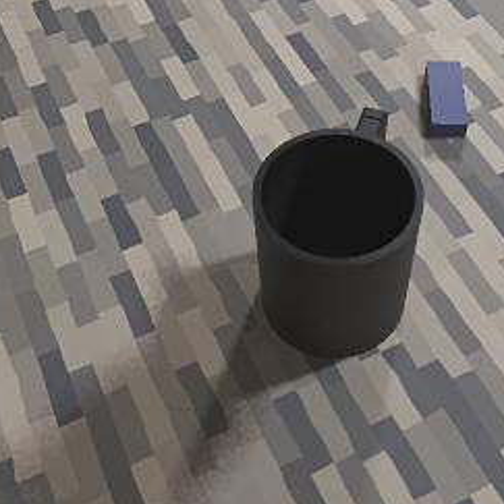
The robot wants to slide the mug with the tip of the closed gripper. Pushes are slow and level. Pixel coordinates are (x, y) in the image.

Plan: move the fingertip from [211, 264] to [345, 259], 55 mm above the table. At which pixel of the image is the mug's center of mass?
[339, 242]

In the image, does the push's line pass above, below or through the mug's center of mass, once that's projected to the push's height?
Below it

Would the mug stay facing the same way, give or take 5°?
No
